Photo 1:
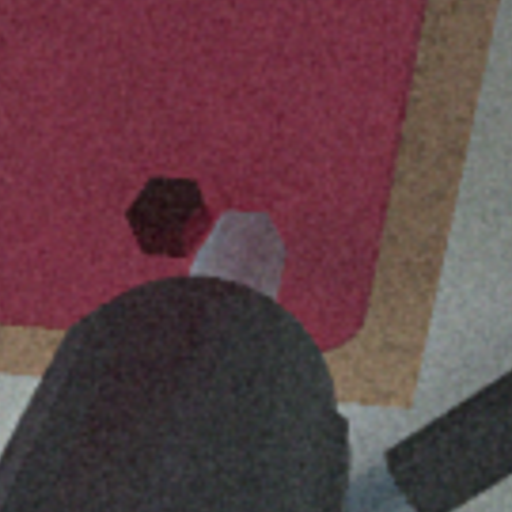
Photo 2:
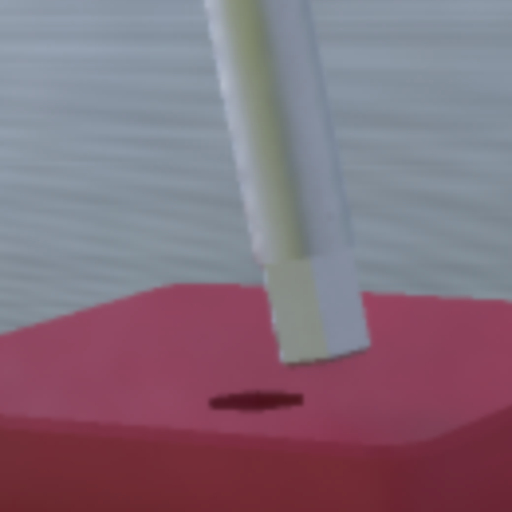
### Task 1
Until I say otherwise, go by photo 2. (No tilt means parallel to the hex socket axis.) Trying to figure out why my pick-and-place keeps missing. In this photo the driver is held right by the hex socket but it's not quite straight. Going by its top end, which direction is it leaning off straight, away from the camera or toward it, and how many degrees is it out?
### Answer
Away from the camera, 4°
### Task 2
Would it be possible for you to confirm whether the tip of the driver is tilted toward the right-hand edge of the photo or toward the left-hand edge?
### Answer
It is tilted toward the right-hand edge.
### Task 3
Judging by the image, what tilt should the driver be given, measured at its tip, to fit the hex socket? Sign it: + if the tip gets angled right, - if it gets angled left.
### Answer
-9°
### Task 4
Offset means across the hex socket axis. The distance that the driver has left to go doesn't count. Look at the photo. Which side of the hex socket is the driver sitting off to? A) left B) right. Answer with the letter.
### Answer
B
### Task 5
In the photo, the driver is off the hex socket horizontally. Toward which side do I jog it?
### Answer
The left side
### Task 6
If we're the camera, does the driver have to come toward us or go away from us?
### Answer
away from us
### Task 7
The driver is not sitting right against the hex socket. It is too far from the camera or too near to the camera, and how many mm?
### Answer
Too near to the camera, by 5 mm.
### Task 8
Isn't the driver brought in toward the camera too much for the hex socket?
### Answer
Yes
